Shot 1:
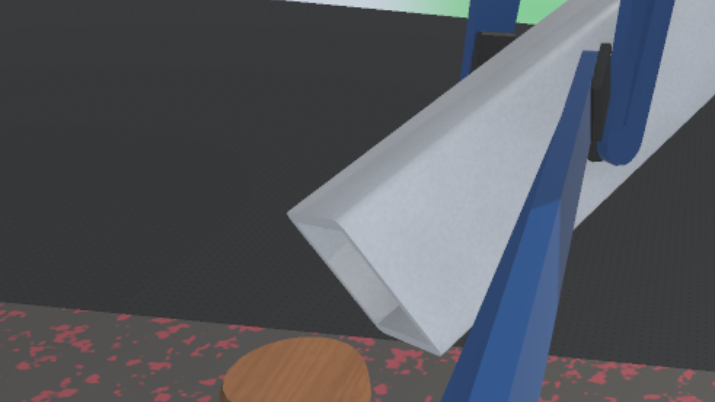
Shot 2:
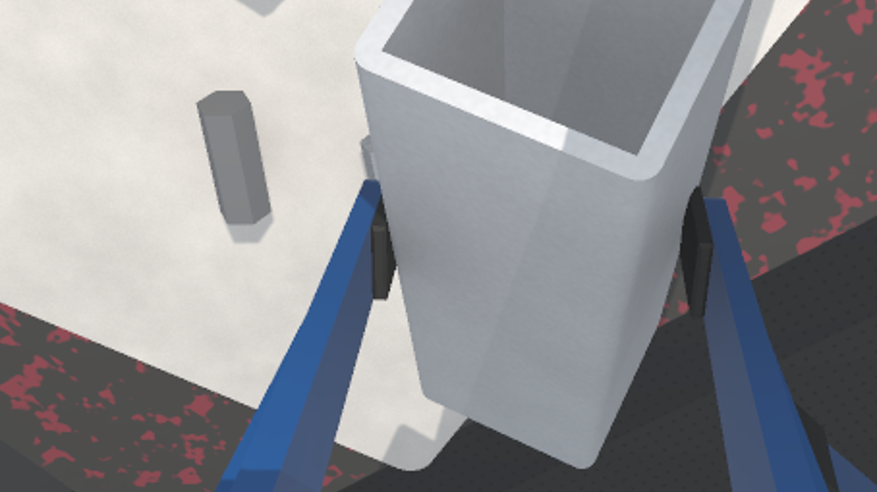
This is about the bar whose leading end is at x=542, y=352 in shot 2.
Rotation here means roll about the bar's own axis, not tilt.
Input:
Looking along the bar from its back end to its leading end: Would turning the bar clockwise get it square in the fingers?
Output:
No
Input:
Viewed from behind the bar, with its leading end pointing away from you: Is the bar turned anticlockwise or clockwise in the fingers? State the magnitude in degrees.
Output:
22° clockwise
